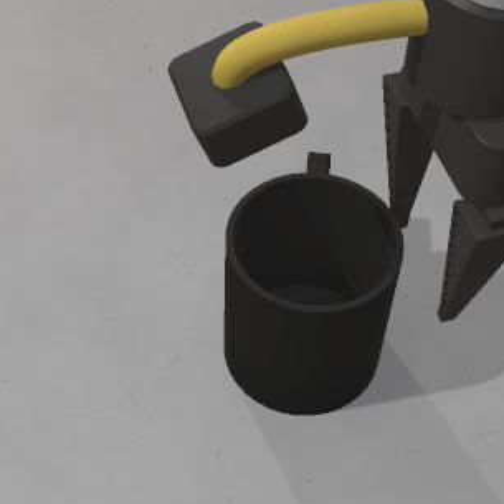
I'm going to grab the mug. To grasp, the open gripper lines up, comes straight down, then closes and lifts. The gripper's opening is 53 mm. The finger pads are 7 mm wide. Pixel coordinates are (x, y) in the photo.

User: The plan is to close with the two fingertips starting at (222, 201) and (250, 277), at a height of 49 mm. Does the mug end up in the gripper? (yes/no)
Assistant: yes
